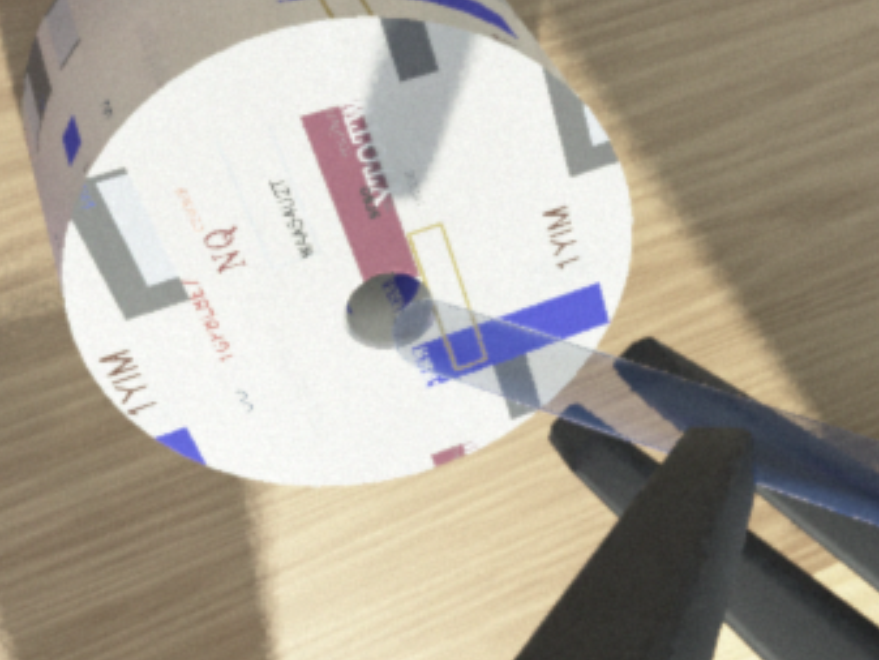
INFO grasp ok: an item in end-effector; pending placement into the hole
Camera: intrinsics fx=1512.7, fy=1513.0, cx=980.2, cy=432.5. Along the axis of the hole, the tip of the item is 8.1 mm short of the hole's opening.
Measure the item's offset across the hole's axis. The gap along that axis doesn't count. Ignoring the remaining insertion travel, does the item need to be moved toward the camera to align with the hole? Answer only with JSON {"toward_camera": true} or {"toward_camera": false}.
{"toward_camera": false}
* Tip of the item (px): (403, 325)
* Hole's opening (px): (390, 310)
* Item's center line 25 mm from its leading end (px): (570, 381)
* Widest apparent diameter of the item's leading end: 33 px
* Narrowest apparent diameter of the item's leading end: 22 px
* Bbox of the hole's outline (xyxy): [346, 274, 433, 345]
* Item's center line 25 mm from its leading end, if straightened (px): (463, 446)
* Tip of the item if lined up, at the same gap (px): (407, 345)
